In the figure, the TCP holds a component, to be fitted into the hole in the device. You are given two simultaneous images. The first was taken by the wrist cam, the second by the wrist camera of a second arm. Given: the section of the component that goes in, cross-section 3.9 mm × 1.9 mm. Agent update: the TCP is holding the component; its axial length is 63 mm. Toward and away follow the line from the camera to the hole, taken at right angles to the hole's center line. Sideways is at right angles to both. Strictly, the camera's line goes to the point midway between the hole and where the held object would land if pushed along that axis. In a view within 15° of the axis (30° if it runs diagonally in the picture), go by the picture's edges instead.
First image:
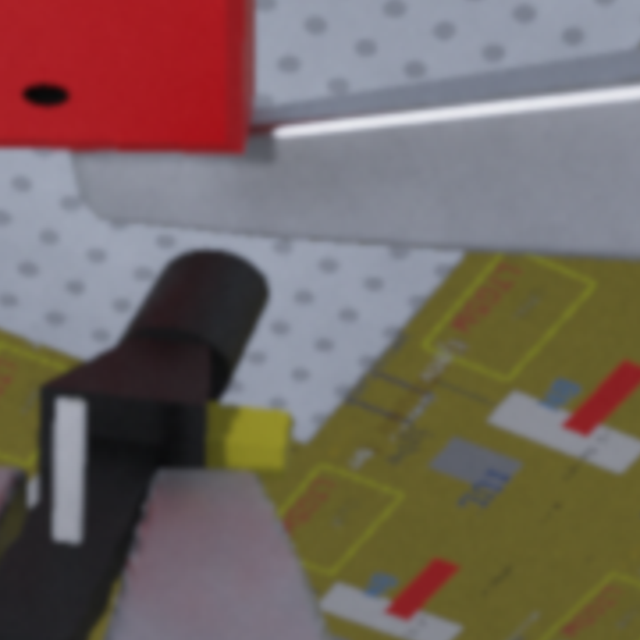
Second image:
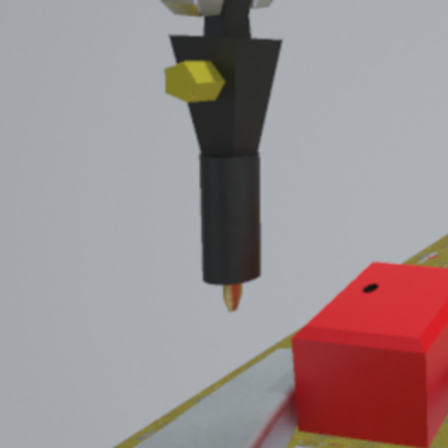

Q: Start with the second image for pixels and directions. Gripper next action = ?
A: Tilt the component's back end 4 degrees left and 5 degrees to the near side, pivoting on its tip. Twist it 2 degrees counterclockwise, as seen from its back end. Shift the component 20 mm right and 7 mm to the far side. Then guide it straight in.

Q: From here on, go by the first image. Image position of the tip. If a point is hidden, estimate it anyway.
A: [225, 268]

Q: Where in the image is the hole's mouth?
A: [45, 95]

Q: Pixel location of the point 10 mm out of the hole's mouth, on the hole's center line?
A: [25, 132]

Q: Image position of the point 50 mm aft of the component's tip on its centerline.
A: [72, 548]

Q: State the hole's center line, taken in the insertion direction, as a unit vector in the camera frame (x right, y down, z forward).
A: [0.04, -0.33, 0.94]

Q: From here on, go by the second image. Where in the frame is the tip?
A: [233, 310]

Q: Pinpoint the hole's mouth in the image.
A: [370, 288]

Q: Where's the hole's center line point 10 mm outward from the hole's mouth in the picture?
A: [367, 226]

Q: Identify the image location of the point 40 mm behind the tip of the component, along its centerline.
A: [227, 15]

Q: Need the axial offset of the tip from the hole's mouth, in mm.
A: 1 mm

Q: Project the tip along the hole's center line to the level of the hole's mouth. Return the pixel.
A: [233, 318]

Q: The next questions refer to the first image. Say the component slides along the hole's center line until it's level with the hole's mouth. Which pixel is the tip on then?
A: [226, 262]

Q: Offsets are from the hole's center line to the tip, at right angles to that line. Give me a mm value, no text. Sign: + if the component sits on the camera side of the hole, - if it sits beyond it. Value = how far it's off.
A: -9

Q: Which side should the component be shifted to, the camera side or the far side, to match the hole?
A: The camera side, 9 mm.

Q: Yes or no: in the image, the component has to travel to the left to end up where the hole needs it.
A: Yes
